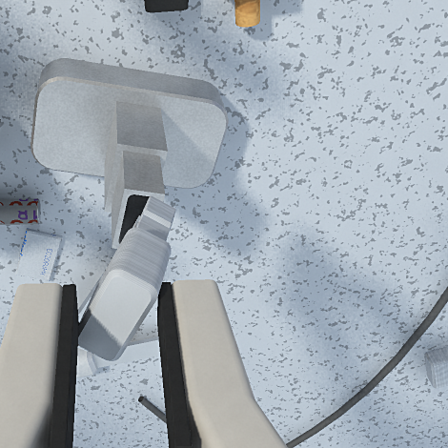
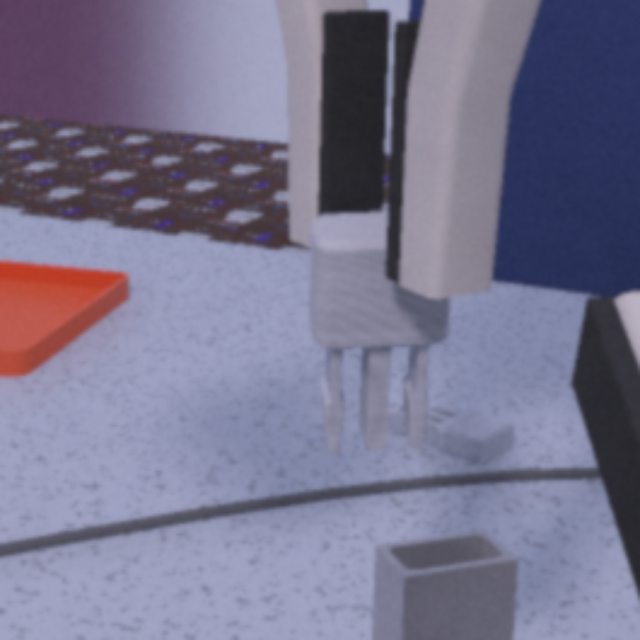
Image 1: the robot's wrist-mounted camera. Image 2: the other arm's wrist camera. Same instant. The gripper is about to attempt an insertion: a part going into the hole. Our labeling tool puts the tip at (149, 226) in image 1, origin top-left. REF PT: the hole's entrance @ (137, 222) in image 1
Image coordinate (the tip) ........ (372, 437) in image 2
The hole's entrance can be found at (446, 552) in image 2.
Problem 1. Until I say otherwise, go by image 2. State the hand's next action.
Tilt the part's tail end 16 degrees away from the camera, pivoting on its tip. Twist it 14 degrees counterclockwise, as seen from its tail end. Shift the part 12.7 mm right and 7.4 mm away from the camera. Then push it straight in.
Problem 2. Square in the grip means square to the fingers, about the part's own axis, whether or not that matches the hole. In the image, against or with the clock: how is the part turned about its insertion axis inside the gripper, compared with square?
with the clock
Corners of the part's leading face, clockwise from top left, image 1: (150, 195), (176, 209), (148, 256), (123, 242)
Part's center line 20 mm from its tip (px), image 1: (133, 268)
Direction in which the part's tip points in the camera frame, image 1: [0.22, -0.45, 0.87]
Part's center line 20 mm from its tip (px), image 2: (377, 333)
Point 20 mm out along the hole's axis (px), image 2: (451, 439)
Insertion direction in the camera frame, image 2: [-0.01, 0.98, 0.21]
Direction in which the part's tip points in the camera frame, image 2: [0.01, 0.88, 0.47]
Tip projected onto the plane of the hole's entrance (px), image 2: (367, 566)
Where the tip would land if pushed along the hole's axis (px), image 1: (144, 177)
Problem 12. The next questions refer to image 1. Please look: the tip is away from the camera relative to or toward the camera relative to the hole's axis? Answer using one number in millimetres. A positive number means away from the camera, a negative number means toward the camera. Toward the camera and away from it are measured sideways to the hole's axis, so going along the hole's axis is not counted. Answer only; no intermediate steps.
-14.4
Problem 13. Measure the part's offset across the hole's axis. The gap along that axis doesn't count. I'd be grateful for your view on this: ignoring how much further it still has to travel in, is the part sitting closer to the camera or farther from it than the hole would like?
closer
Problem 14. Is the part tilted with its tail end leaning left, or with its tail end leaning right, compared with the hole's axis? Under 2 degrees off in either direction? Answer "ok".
Left
